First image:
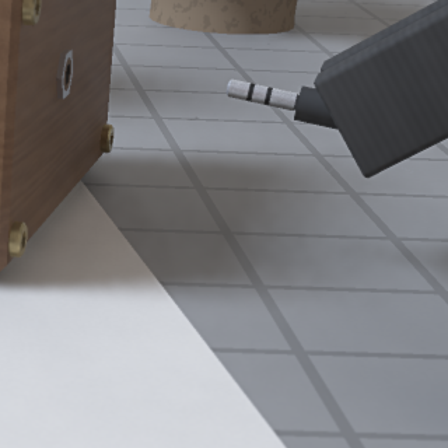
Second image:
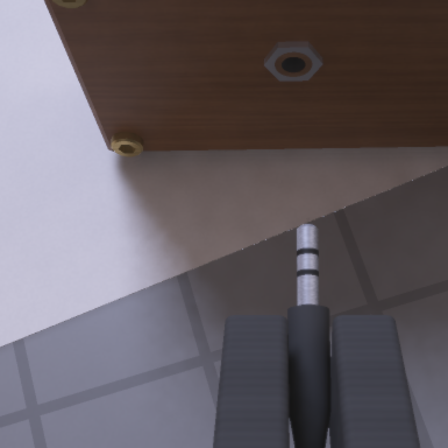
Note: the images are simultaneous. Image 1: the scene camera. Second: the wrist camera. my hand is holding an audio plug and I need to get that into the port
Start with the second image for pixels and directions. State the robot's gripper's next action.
Tilt the audio plug's rear end 7° closer to the camera, pivoting on its tip. Move the audio plug 2 mm left. Then push it straight in.
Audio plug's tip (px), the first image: (227, 87)
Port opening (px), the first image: (67, 74)
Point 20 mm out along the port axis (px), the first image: (166, 84)
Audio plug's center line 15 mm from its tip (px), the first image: (303, 103)
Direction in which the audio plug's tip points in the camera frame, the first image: [-0.95, -0.24, 0.19]
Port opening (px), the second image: (293, 64)
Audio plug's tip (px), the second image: (307, 226)
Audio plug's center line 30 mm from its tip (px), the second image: (309, 410)
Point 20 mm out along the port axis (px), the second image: (294, 164)
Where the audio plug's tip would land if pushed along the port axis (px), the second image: (305, 64)
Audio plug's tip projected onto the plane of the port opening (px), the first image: (69, 71)
